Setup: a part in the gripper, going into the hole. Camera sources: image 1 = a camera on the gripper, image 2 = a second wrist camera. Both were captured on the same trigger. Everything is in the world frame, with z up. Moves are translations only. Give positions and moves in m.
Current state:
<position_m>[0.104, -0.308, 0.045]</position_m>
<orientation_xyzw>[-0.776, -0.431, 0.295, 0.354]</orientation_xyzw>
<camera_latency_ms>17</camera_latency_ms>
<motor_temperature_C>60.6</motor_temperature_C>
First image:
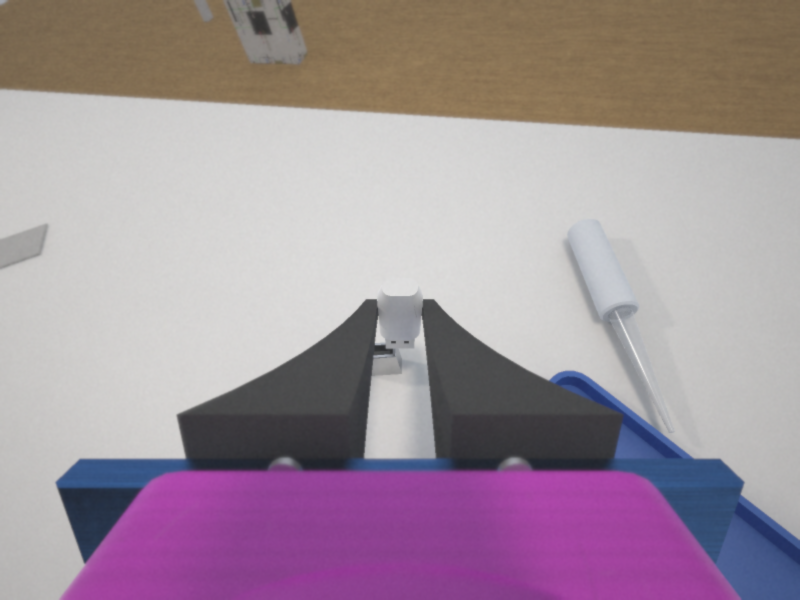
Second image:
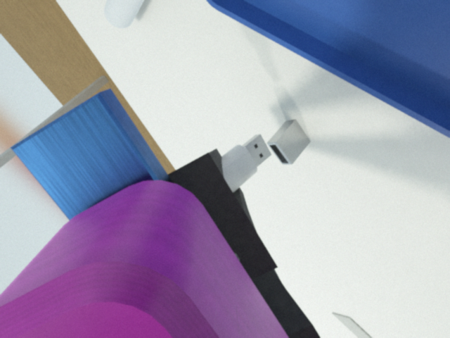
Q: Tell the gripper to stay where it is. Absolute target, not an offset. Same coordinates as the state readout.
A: [0.104, -0.308, 0.045]

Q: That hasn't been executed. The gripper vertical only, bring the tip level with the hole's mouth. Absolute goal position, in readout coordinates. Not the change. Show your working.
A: Now at [0.104, -0.308, 0.045]
Move by [0.000, 0.000, -0.004]
x: 0.104 + 0.000 = 0.104
y: -0.308 + 0.000 = -0.308
z: 0.045 - 0.004 = 0.041
Answer: [0.104, -0.308, 0.041]
